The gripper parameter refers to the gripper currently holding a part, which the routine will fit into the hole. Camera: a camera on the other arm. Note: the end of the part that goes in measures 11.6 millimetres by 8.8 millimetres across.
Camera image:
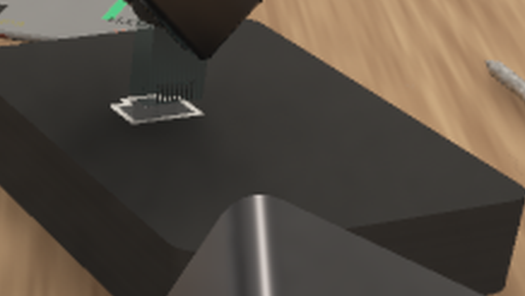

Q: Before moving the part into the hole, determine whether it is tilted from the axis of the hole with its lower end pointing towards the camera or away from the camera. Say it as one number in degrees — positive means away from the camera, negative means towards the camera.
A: 1.8

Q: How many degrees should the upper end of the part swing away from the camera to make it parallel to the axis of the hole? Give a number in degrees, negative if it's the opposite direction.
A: 1.8
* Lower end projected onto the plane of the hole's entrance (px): (163, 112)
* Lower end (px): (165, 96)
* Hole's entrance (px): (156, 110)

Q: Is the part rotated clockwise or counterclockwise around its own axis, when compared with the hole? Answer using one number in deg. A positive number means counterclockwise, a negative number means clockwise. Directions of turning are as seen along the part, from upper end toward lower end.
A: 0.0

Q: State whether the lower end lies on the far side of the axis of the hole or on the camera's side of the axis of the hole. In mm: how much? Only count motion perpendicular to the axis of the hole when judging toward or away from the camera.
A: 1.0 mm to the camera's side
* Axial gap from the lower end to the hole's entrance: 2.9 mm
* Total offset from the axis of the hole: 1.7 mm
